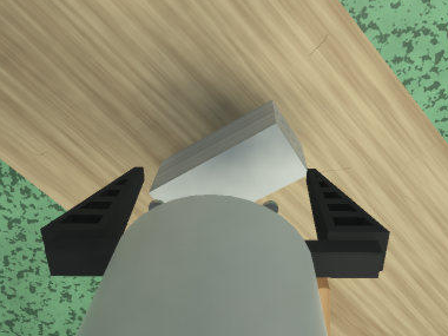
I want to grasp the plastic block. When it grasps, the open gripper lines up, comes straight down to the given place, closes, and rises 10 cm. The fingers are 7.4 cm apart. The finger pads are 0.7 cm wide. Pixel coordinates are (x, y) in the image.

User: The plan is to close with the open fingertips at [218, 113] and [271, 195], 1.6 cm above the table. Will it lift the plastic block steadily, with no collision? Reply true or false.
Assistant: true
